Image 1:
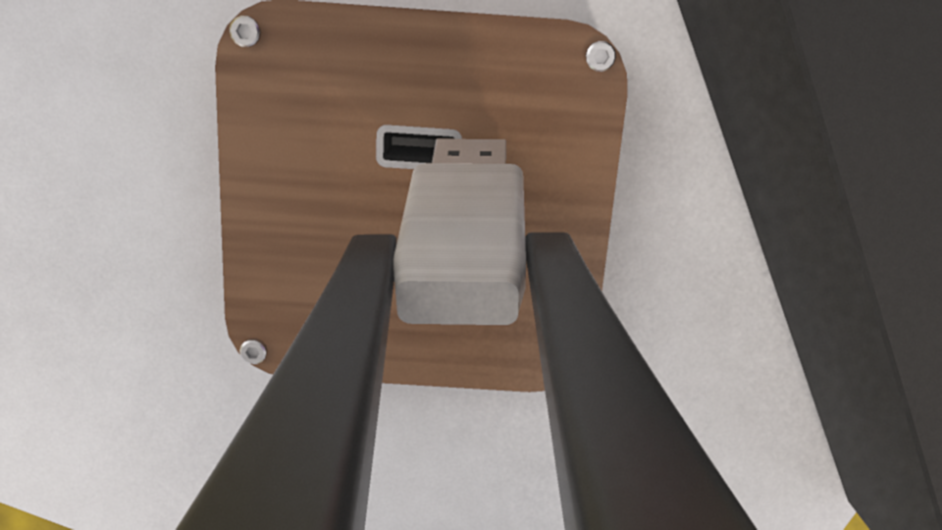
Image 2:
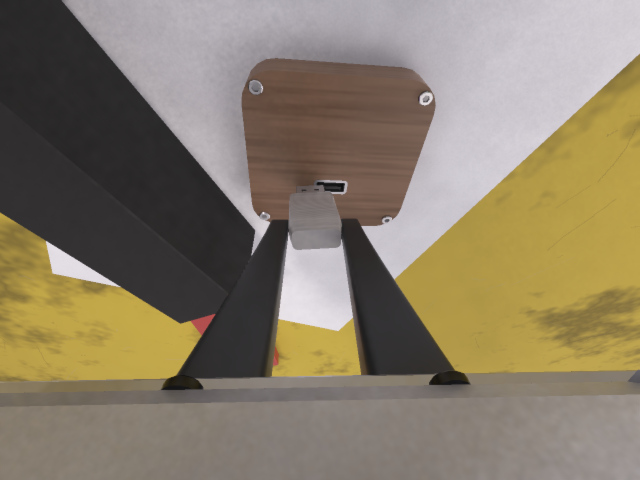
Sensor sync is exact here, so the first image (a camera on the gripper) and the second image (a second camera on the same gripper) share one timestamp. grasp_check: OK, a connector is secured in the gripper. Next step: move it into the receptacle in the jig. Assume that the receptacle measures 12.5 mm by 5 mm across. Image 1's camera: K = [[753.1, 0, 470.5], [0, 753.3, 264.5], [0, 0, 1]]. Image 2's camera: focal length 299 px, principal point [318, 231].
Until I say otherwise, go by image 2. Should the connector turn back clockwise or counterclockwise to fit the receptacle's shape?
clockwise

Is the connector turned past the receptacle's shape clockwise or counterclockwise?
counterclockwise

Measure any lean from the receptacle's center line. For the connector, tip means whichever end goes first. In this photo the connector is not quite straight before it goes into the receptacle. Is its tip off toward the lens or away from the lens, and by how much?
Away from the lens, 16°

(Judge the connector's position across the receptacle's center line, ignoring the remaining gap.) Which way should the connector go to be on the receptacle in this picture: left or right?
right

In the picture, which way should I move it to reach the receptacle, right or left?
right

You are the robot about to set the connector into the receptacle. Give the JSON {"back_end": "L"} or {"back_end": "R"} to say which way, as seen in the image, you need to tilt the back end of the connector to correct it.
{"back_end": "L"}

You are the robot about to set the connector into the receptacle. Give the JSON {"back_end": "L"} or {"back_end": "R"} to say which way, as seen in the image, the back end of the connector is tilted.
{"back_end": "R"}
